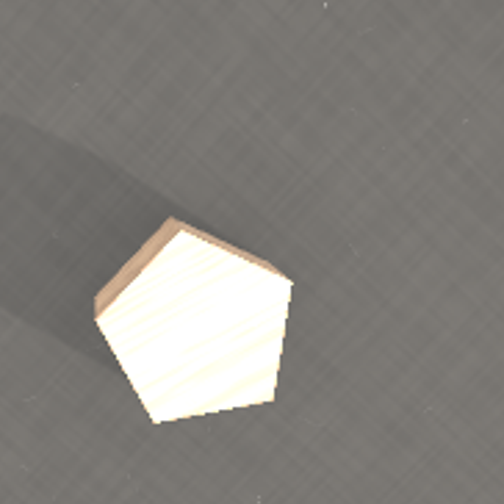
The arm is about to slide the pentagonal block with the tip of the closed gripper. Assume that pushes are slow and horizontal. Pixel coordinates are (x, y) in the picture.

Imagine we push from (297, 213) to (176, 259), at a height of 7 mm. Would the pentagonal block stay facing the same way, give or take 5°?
No
